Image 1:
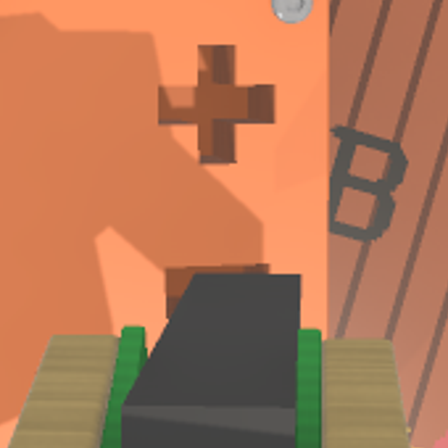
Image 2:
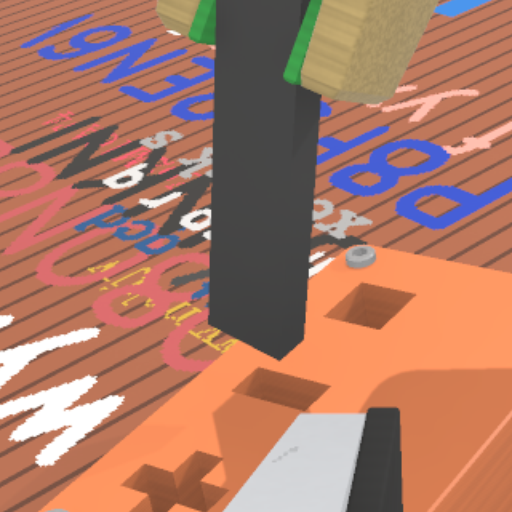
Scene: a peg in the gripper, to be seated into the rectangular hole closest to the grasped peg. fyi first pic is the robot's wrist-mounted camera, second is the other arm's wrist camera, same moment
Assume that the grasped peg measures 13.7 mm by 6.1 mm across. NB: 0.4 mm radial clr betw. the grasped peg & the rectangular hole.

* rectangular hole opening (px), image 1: [218, 291]
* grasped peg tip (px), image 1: [247, 296]
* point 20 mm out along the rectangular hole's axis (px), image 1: [249, 318]
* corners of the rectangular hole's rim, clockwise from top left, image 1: [165, 267], [270, 263], [270, 314], [165, 318]
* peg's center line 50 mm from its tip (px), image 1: [222, 391]
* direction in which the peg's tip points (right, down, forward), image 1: [0.04, -0.09, 1.00]
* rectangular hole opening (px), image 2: [280, 388]
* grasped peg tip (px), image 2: [256, 332]
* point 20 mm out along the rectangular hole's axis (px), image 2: [258, 279]
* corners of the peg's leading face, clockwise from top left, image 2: [208, 324], [233, 304], [304, 339], [279, 361]
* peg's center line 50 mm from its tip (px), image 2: [269, 52]
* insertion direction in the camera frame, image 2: [0.10, 0.90, 0.42]
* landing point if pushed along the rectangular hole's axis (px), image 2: [268, 389]
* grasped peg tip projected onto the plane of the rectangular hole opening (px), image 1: [230, 283]

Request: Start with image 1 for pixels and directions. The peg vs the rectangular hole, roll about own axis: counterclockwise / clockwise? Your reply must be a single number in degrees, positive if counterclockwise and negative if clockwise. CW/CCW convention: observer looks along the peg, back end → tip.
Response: -1

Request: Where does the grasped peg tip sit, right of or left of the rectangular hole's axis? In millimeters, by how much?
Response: right, 1.8 mm

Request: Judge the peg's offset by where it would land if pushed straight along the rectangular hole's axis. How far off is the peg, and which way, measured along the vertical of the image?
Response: 1.0 mm toward the top

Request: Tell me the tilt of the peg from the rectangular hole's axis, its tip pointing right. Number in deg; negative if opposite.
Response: 15

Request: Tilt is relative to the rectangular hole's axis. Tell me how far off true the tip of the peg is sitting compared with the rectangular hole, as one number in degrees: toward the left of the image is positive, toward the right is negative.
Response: -15°

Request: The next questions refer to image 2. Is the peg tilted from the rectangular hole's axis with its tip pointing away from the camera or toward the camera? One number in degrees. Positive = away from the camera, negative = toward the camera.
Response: 11

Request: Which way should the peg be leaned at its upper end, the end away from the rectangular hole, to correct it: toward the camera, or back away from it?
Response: Back away from it
